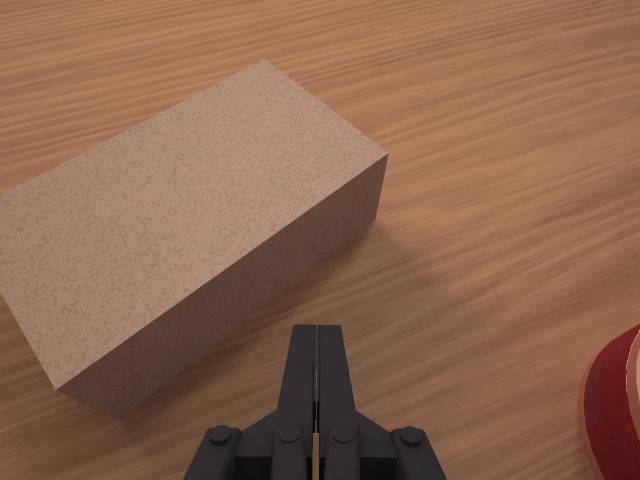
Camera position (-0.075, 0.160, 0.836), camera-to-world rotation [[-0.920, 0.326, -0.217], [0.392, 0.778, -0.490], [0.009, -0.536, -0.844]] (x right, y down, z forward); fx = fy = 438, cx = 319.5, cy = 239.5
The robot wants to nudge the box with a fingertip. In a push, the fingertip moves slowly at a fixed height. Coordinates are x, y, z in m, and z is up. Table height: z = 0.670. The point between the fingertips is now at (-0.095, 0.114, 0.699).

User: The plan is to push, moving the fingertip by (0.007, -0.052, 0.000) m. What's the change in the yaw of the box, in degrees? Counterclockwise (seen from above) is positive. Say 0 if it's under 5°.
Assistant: 8

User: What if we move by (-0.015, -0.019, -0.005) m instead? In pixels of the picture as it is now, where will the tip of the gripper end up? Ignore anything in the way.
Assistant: (334, 282)

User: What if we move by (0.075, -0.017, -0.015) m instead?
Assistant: (92, 392)
